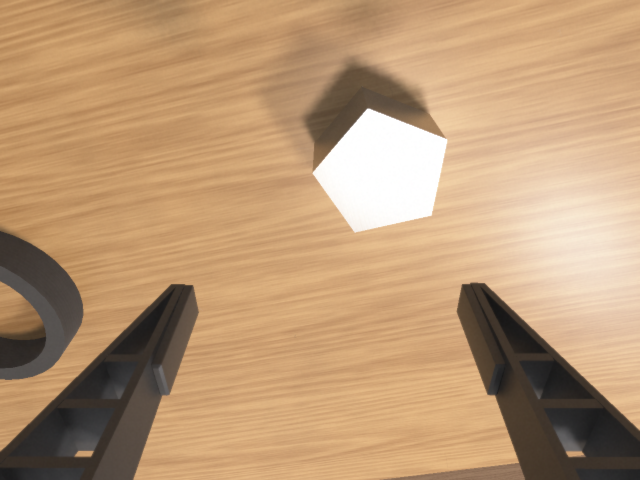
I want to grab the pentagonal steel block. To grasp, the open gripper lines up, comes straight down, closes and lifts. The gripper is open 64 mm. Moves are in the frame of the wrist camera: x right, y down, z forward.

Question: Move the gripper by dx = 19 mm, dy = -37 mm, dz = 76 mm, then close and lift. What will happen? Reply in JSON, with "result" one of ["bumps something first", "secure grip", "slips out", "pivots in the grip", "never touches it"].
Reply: {"result": "never touches it"}

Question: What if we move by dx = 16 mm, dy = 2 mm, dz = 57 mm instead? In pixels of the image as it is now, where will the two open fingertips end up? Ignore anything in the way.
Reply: (281, 284) and (454, 284)

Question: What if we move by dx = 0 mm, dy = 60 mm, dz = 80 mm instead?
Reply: (248, 414) and (400, 414)

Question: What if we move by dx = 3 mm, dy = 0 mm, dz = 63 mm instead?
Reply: (249, 277) and (416, 276)

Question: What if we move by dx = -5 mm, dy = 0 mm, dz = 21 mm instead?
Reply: (197, 289) and (418, 288)
